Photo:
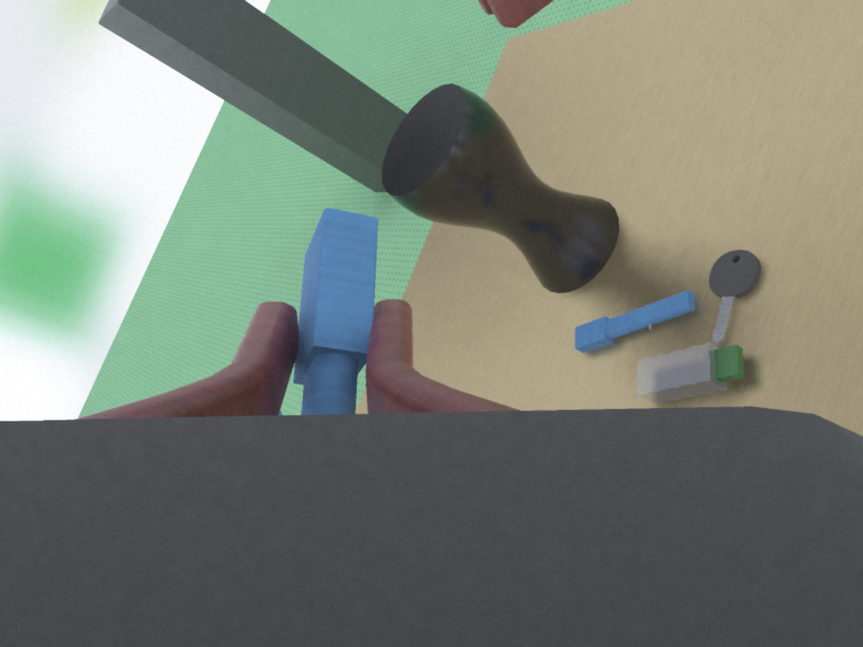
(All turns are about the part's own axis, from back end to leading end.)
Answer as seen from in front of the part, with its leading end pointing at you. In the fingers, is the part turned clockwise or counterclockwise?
counterclockwise
